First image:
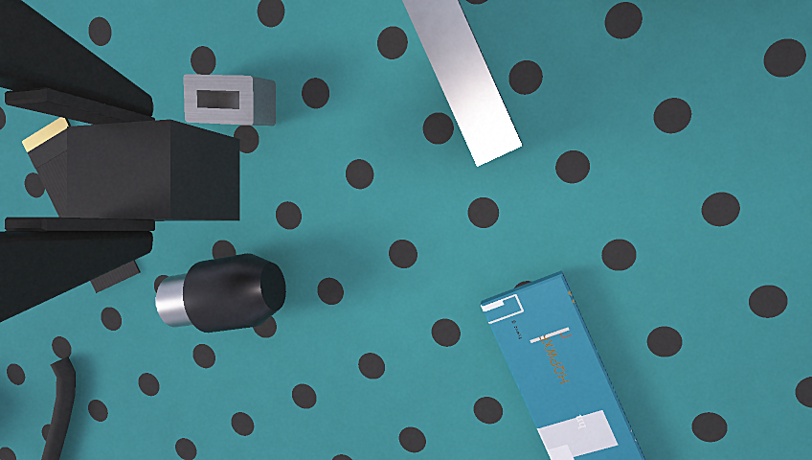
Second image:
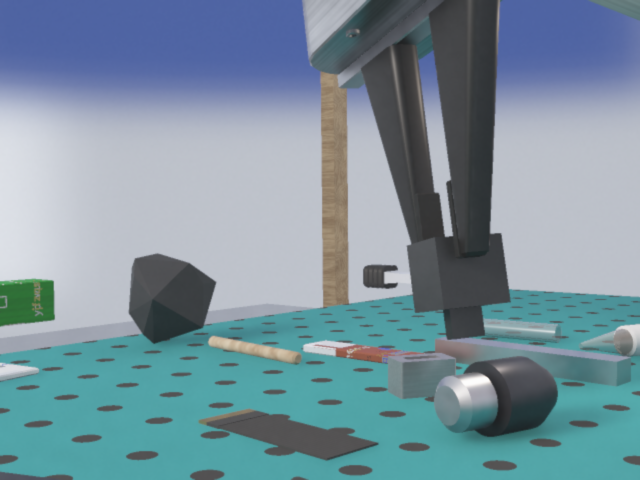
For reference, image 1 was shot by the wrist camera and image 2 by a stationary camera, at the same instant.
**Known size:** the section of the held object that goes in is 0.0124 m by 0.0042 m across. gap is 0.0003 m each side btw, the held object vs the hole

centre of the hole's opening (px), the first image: (218, 99)
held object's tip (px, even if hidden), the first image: (219, 184)
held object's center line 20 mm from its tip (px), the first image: (164, 177)
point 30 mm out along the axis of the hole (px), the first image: (138, 90)
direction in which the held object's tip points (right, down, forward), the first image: [0.28, 0.00, 0.96]
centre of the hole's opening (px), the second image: (421, 357)
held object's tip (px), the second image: (466, 337)
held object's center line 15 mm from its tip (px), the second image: (460, 292)
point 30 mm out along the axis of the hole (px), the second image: (421, 273)
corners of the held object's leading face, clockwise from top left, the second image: (447, 340), (477, 336), (484, 335), (454, 339)
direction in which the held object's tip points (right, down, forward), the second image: [0.11, 0.99, -0.11]
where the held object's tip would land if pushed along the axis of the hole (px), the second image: (466, 367)
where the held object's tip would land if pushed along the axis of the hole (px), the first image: (239, 181)
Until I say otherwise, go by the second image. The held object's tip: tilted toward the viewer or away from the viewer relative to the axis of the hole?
toward
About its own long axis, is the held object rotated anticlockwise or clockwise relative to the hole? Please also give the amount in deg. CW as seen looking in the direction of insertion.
5 degrees anticlockwise
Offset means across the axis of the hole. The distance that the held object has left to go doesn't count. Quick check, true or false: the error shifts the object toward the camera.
True
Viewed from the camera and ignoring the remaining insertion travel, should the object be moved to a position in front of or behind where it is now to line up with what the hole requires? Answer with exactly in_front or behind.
behind
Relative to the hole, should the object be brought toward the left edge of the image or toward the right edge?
It should be brought toward the left edge.
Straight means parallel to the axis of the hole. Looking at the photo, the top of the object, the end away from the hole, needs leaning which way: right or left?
right
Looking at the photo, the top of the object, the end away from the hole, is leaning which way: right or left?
left
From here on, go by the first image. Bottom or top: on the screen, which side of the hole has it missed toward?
bottom
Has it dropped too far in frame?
Yes
